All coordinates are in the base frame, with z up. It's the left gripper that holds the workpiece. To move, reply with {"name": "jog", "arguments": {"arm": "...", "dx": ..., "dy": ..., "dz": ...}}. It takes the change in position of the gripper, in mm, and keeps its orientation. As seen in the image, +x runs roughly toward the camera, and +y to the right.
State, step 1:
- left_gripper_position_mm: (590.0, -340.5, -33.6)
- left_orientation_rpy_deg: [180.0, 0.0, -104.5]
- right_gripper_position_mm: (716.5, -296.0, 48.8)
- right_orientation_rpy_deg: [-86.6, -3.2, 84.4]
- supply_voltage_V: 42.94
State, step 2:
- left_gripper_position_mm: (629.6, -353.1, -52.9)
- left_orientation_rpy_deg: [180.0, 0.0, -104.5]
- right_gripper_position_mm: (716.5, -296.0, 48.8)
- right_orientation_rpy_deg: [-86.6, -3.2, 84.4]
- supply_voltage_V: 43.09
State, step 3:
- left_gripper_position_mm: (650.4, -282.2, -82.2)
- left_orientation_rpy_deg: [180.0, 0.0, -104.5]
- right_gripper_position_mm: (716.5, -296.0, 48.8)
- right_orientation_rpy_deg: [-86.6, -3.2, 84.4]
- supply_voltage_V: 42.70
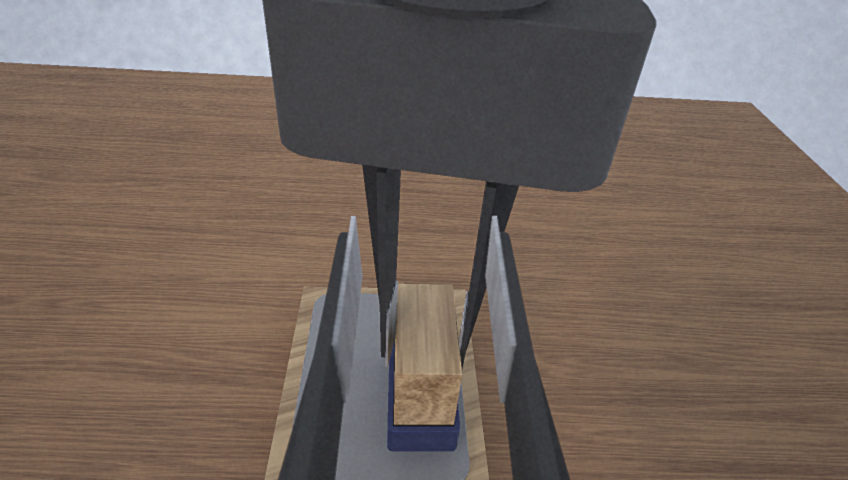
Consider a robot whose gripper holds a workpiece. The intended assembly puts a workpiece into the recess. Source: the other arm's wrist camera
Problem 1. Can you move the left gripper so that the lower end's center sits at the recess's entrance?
{"name": "jog", "arguments": {"arm": "left", "dx": -0.1, "dy": 0.1, "dz": -0.6}}

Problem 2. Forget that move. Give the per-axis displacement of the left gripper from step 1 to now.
(60.4, 58.3, -48.6)

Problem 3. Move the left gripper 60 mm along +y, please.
{"name": "jog", "arguments": {"arm": "left", "dx": 0.0, "dy": 60.0, "dz": 0.0}}
